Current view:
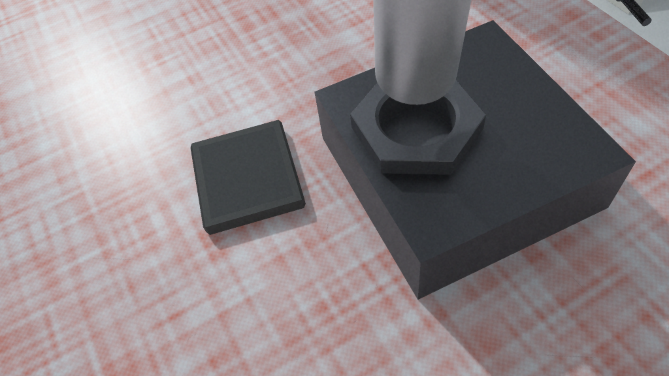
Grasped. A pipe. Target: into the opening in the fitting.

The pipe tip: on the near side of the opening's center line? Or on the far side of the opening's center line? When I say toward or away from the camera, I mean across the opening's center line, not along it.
far side
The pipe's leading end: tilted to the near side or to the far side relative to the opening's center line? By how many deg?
far side, 9°
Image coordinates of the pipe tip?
[415, 70]
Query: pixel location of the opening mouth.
[417, 113]
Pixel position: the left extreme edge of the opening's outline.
[378, 113]
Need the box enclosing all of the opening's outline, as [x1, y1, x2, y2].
[378, 86, 456, 143]
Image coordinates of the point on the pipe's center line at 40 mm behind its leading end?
[421, 2]
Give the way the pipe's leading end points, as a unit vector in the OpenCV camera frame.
[0.08, 0.42, 0.90]
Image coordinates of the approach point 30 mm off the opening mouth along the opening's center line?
[419, 65]
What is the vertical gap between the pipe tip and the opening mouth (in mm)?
24 mm
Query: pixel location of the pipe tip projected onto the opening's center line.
[418, 75]
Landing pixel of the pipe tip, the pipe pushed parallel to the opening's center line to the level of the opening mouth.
[414, 109]
